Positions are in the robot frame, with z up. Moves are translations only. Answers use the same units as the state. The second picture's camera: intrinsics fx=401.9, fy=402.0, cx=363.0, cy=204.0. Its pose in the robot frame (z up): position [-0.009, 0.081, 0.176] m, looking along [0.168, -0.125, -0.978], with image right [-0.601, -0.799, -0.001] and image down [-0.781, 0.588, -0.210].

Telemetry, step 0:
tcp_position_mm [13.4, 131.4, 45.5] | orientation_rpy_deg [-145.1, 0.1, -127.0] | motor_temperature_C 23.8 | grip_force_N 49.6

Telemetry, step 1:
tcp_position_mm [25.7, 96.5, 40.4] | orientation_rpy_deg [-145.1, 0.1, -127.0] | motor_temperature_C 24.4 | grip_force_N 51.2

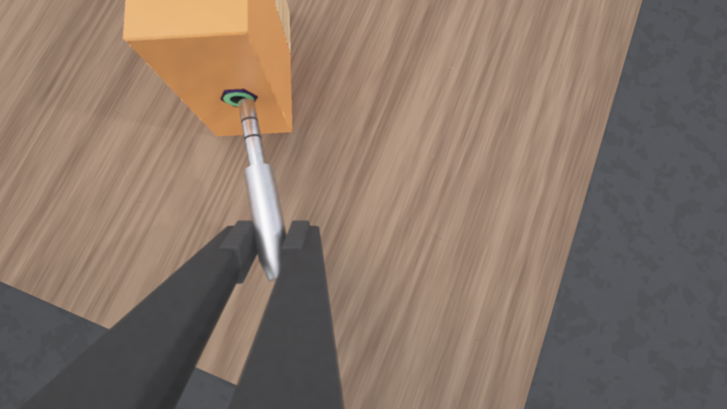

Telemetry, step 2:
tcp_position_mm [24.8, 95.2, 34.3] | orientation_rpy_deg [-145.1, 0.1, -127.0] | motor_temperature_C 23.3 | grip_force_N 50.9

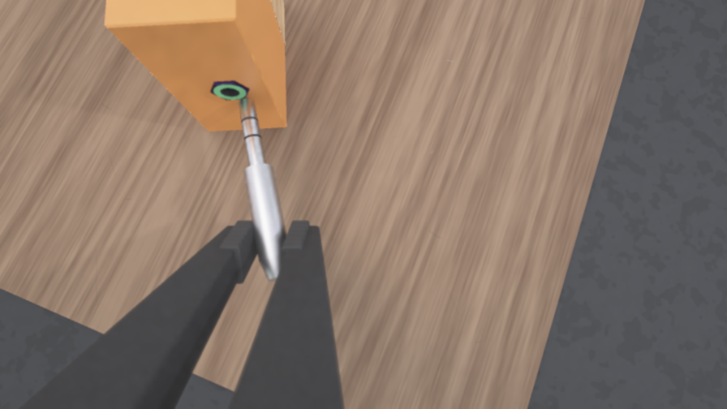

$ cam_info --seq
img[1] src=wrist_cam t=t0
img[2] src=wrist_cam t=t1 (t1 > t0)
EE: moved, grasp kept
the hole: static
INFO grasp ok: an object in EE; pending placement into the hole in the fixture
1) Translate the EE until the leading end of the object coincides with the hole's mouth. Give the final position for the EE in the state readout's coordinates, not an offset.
[27.8, 98.2, 40.5]

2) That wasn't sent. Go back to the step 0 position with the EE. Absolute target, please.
[13.4, 131.4, 45.5]

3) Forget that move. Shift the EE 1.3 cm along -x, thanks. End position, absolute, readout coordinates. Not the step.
[11.8, 95.2, 34.3]
